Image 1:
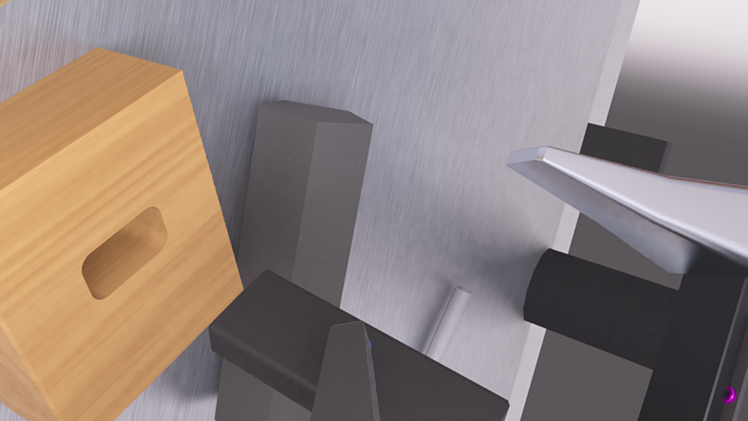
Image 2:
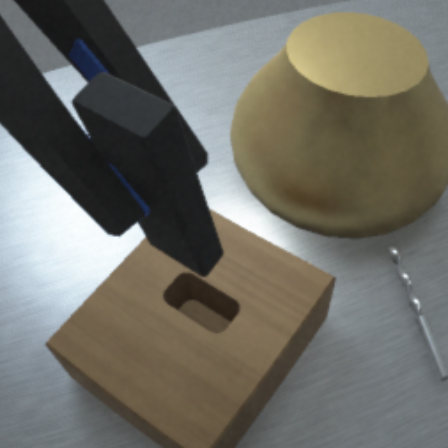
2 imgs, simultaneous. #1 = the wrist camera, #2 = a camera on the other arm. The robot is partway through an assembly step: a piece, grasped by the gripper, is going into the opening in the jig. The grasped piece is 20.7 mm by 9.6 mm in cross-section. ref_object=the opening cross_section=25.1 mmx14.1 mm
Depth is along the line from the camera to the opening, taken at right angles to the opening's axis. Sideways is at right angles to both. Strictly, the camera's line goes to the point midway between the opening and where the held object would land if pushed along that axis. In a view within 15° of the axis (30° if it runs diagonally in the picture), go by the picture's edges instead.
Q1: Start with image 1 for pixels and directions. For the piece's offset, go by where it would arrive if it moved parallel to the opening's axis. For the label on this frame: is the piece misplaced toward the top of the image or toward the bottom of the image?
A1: Bottom
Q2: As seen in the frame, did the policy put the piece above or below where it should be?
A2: Below
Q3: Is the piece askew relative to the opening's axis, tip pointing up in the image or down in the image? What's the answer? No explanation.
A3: Up
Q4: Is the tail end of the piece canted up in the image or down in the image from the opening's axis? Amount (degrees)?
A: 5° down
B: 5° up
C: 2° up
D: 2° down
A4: A
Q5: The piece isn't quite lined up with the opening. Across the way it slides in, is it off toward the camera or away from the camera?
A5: away
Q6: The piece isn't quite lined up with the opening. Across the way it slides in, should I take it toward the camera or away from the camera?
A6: toward
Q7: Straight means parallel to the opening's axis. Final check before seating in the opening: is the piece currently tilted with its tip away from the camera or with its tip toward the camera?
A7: It is tilted with its tip 8° toward the camera.
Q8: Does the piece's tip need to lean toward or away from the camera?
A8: It needs to lean away from the camera.
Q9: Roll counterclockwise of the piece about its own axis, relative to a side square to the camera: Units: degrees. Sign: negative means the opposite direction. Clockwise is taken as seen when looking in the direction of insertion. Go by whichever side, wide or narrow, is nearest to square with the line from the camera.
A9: -29
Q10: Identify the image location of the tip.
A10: [238, 308]
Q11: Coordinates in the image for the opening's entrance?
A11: [127, 252]
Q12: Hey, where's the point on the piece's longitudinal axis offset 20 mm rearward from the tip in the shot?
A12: [312, 350]
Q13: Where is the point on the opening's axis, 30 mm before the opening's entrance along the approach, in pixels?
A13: [219, 294]
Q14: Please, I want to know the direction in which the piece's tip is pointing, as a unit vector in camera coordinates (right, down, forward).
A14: [-0.85, -0.40, 0.35]
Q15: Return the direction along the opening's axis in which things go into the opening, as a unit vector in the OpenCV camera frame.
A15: [-0.84, -0.28, 0.46]
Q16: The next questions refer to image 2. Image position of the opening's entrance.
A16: [201, 301]
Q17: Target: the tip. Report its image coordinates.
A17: [186, 247]
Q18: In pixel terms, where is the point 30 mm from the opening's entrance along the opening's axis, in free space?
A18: [192, 252]
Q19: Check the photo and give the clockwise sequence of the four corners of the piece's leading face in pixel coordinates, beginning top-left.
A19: [168, 220], [222, 253], [205, 276], [150, 242]
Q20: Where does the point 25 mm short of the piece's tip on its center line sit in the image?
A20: [164, 201]
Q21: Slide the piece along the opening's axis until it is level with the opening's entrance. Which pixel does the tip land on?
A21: [197, 306]
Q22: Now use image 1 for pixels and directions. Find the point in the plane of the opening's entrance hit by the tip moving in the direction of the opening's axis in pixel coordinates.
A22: [130, 258]
